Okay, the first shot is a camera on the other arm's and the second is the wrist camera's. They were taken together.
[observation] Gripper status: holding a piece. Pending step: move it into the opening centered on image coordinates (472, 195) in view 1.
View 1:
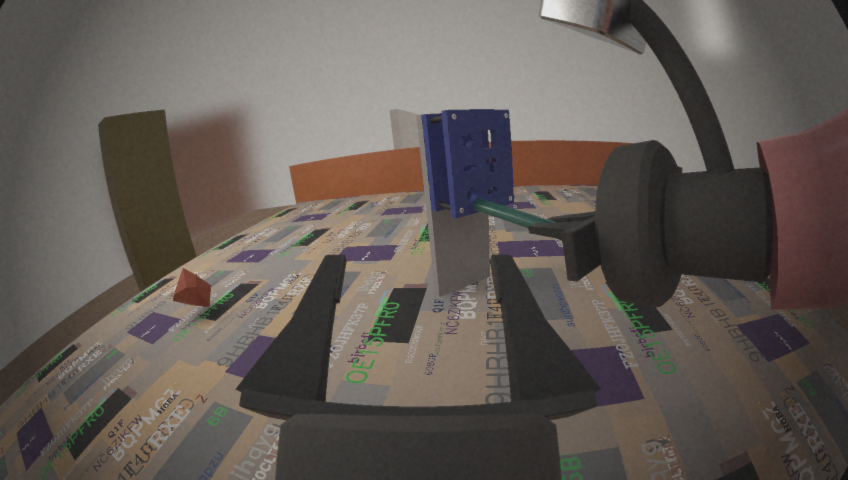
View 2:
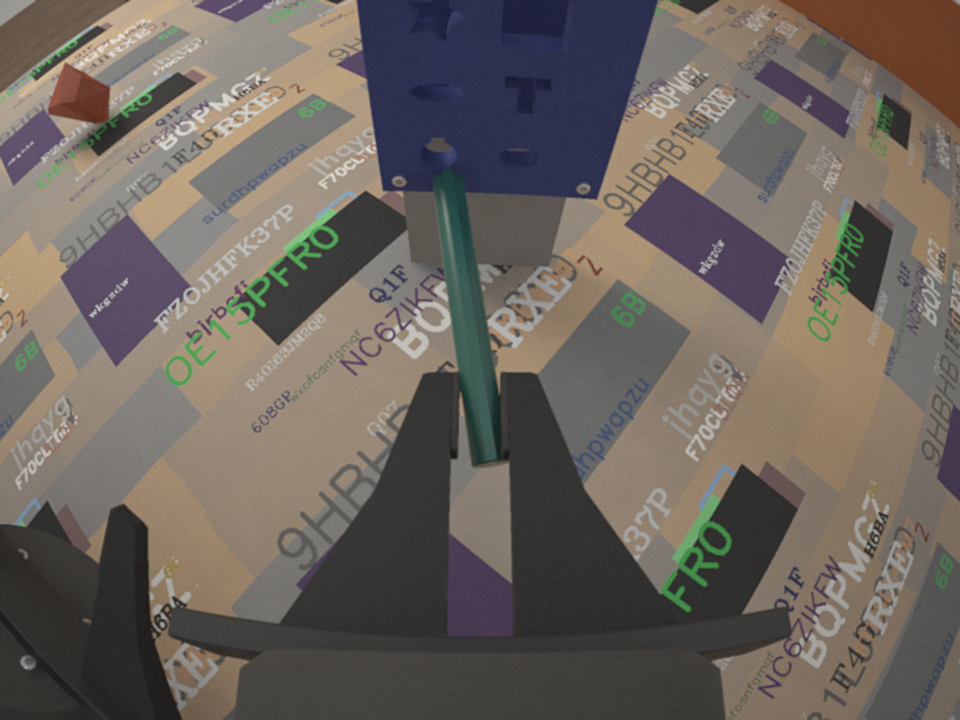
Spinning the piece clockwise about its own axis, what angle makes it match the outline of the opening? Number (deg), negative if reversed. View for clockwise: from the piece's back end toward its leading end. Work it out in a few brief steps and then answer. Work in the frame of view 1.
Across its leading end, its midline runs from (476, 199) to (476, 211)
Matched to the opening, that would run from (476, 198) to (476, 211)
So it's rolled about 2° counterclockwise
=> 2
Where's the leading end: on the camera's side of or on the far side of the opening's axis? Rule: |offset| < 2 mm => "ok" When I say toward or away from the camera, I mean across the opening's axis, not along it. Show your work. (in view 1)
View 1: leading end at (476, 205), opening at (472, 195)
View 2: leading end at (447, 180), opening at (438, 155)
Let g be the gap along the axis, d the offset away from view 1's camera, and s the offset downward in view 1
s ≈ 6.4 mm
In view 1 it looks 5.1 mm out along the axis: 0.63 g + 0.78 d - 0.02 s = 5.1
In view 2 it looks 3.2 mm across the axis (right is positive): 0.96 d - 0.28 s = 3.2
Solving: g = 1.9 mm, d = 5.2 mm
=> far side
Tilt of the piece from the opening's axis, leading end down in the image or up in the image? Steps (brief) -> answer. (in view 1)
Leading end at (476, 205)
50 mm back along its center line: (531, 222)
If it were straight, that would be at (524, 217)
The difference has a component of 3.1 px down in the image
At about 1.5 px/mm, that's 3.1 / 1.5 = 2.1 mm
Its back end leans asin(2.1 / 50) = 2° that way, so its leading end points up in the image
=> up
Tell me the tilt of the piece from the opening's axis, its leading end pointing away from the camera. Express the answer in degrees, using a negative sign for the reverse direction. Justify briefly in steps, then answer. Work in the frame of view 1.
Leading end at (476, 205)
50 mm back along its center line: (531, 222)
If it were straight, that would be at (524, 217)
The difference has a component of 8.8 px away from the camera
At about 0.94 px/mm, that's 8.8 / 0.94 = 9.4 mm
Its back end leans asin(9.4 / 50) = 11° that way, so its leading end points towards the camera
=> -11
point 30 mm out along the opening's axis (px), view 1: (498, 201)
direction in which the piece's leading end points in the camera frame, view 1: [-0.61, -0.33, 0.72]
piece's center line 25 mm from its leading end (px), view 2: (459, 257)
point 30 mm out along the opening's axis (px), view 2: (430, 242)
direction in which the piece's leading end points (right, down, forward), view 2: [-0.15, -0.94, 0.31]
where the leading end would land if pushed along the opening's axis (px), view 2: (448, 175)
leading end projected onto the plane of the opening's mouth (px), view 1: (475, 204)
